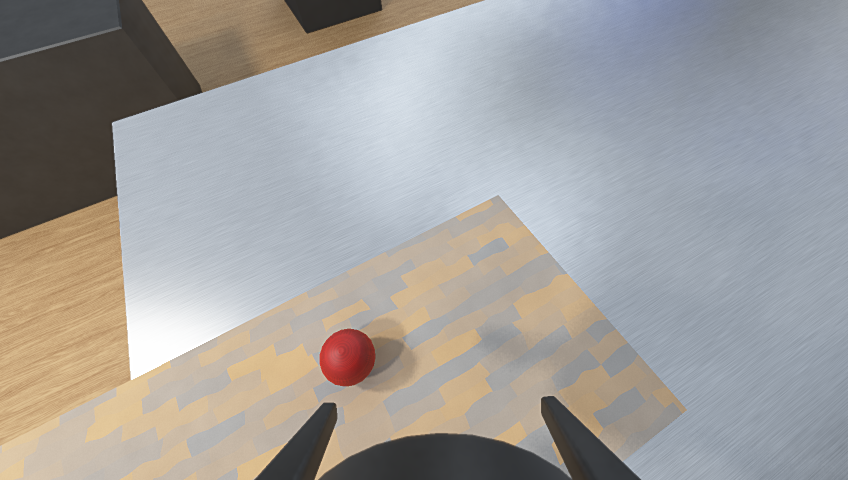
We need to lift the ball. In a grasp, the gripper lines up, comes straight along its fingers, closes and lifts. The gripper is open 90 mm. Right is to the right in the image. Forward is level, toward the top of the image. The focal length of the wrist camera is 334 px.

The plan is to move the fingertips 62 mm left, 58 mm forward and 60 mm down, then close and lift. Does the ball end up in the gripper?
No
